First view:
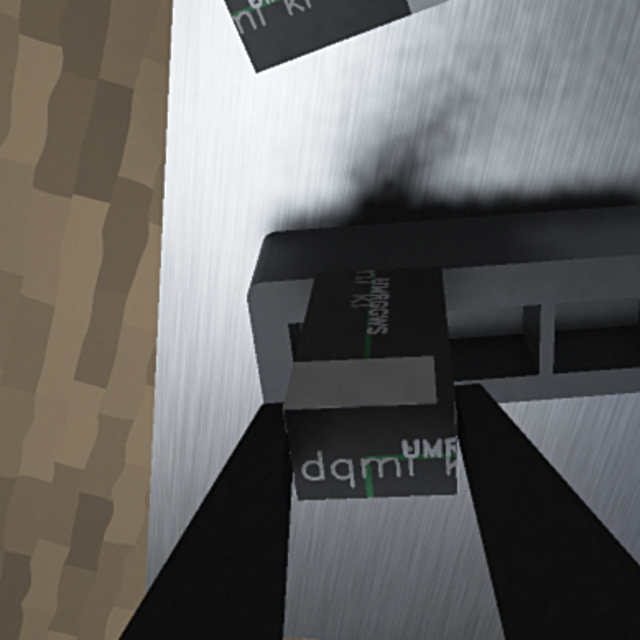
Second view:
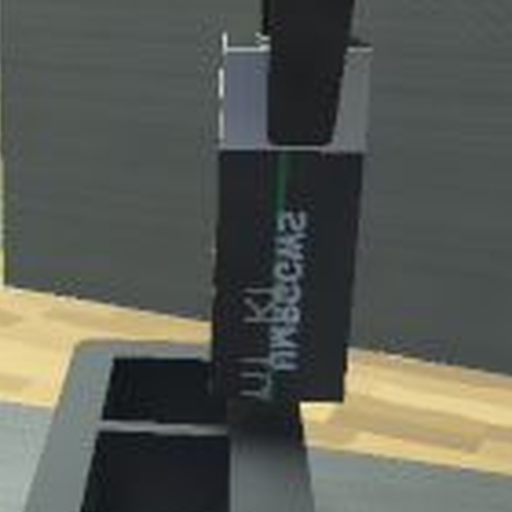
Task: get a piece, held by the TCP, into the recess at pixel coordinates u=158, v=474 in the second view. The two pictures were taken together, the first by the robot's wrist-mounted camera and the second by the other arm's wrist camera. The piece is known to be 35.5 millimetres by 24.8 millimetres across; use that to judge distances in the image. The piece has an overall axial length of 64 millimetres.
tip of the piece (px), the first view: [381, 307]
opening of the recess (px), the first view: [482, 345]
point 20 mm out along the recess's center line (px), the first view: [492, 381]
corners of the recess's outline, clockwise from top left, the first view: [422, 313], [541, 304], [539, 375], [425, 384]
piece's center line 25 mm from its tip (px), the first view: [378, 354]
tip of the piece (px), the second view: [272, 371]
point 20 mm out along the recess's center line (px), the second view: [162, 373]
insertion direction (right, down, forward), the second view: [0.02, 0.92, 0.38]
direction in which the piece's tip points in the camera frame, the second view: [0.01, 0.95, 0.33]
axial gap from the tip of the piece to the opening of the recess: 9.2 mm
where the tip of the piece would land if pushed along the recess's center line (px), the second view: [269, 413]
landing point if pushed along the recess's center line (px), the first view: [380, 293]
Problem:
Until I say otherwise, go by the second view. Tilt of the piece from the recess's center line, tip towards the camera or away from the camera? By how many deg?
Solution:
3 deg towards
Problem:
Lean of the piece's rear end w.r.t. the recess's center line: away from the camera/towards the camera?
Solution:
away
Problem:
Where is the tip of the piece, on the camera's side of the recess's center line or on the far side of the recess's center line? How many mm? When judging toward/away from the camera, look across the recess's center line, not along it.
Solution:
30.8 mm to the far side
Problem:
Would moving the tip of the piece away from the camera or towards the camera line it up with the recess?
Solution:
towards
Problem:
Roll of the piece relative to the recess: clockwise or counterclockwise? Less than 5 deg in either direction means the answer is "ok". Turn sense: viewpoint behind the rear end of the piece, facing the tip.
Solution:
ok
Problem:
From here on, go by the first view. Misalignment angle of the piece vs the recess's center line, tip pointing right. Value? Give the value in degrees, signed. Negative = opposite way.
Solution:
3
